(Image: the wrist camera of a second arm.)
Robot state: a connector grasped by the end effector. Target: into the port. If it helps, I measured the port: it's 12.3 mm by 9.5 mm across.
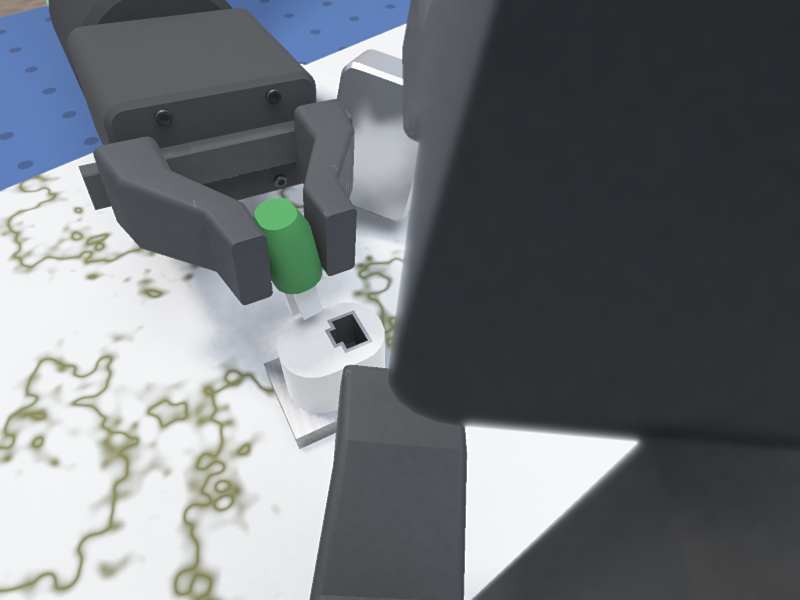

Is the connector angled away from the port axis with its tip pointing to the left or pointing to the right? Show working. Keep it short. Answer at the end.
Tip at (306, 303)
30 mm back along its center line: (283, 236)
If it were straight, that would be at (293, 233)
The difference has a component of 10.2 px to the left
At about 3.68 px/mm, that's 10.2 / 3.68 = 2.8 mm
Its upper end leans asin(2.8 / 30) = 5° that way, so its tip points to the right
Final answer: right
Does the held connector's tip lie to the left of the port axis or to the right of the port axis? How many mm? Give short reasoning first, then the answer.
Tip at (306, 303), port at (349, 331)
Gap along the axis ≈ 6.7 mm
Pushed straight in, it lands at (308, 316)
Its miss has a component of 38.8 px to the left
Scale that way ≈ 3.12 px/mm
Offset = 38.8 / 3.12 = 12.4 mm
Final answer: left, 12.4 mm
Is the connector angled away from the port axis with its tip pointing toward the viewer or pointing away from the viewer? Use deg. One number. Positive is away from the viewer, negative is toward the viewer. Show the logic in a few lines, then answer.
Tip at (306, 303)
30 mm back along its center line: (283, 236)
If it were straight, that would be at (293, 233)
The difference has a component of 2.1 px toward the viewer
At about 2.44 px/mm, that's 2.1 / 2.44 = 0.9 mm
Its upper end leans asin(0.9 / 30) = 2° that way, so its tip points away from the viewer
Final answer: 2
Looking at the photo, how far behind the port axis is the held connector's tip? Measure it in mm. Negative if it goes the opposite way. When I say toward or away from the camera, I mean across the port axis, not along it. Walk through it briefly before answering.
Tip at (306, 303), port at (349, 331)
Gap along the axis ≈ 6.7 mm
Pushed straight in, it lands at (308, 316)
Its miss has a component of 19.8 px away from the viewer
Scale that way ≈ 2.41 px/mm
Offset = 19.8 / 2.41 = 8.2 mm
Final answer: 8.2
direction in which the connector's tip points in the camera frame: [0.08, 0.62, 0.78]
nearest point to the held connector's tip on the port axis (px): (348, 317)
